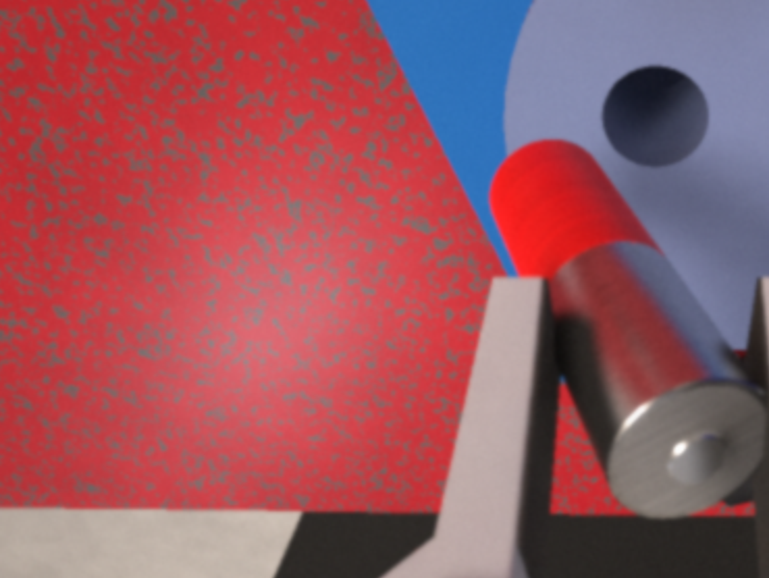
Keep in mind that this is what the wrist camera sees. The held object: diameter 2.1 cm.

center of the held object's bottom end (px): [547, 193]
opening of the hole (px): [655, 118]
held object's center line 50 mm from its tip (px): [638, 353]
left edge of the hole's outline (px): [602, 111]
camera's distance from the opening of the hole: 18.2 cm
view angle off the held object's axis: 29 degrees
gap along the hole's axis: 33.5 mm
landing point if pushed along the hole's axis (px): [563, 119]

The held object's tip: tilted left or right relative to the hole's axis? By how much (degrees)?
left, 19 degrees

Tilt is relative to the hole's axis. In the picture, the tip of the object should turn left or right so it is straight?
right

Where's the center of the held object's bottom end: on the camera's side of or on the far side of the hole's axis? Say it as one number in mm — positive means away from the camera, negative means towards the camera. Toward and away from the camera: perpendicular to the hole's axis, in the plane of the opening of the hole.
2.9

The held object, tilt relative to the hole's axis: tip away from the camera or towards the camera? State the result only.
away

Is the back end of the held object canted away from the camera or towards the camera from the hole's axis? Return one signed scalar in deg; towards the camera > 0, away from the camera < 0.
4
